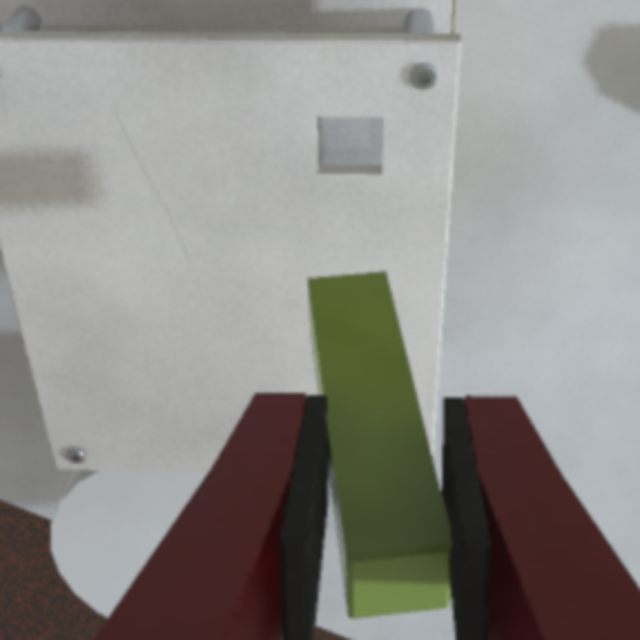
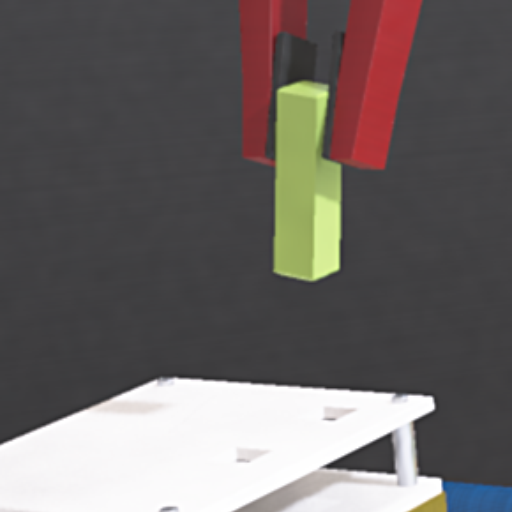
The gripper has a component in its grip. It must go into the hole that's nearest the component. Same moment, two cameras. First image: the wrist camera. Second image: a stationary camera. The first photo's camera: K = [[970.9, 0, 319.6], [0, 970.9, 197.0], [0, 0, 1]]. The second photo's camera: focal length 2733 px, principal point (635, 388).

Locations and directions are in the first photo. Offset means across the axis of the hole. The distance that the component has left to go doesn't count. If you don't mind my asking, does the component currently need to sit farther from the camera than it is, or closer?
closer
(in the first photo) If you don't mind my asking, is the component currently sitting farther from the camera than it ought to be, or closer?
farther
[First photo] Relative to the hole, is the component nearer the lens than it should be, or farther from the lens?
Farther
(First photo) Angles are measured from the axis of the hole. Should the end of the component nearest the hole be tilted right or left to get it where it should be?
right
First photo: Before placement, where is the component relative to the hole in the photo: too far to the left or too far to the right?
It's too far to the right.
